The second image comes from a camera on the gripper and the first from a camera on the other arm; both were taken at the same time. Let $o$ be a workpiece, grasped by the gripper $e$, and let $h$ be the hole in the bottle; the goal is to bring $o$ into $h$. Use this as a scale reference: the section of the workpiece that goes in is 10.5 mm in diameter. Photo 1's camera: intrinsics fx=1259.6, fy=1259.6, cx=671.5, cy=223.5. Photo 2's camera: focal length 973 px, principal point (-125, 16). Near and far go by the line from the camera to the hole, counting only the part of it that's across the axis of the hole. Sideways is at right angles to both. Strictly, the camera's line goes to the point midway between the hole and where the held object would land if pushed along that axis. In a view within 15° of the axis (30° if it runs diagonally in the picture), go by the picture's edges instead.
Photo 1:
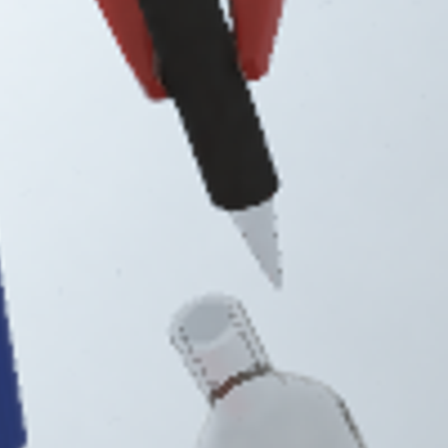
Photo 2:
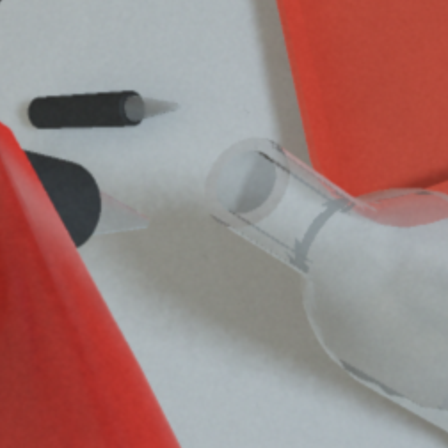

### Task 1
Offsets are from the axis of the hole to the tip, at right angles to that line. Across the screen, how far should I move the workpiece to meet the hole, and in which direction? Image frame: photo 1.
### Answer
17.2 mm to the left
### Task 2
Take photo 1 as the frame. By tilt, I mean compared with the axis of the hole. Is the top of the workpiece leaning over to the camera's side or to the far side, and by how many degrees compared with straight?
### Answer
To the far side, 18 degrees.
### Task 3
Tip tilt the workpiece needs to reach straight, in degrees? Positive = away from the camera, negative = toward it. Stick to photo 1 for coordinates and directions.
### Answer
+18°
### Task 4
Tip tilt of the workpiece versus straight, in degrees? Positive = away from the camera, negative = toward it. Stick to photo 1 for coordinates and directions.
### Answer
-18°
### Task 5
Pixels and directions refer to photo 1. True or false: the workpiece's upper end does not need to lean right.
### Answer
true
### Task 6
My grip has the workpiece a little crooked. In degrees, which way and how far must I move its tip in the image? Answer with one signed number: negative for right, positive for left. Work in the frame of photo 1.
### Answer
-6°
